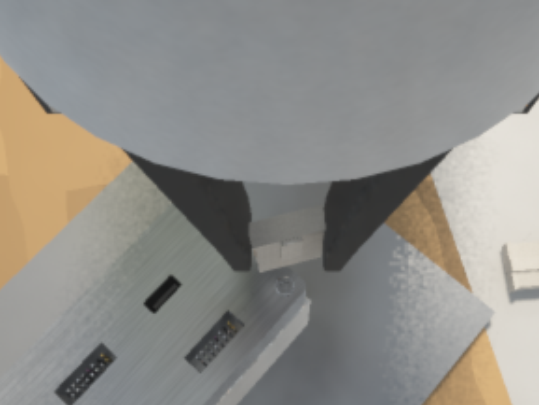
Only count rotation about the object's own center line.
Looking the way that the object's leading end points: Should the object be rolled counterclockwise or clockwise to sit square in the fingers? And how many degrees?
clockwise, 15 degrees
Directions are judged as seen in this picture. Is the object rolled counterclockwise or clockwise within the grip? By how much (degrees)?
counterclockwise, 15 degrees
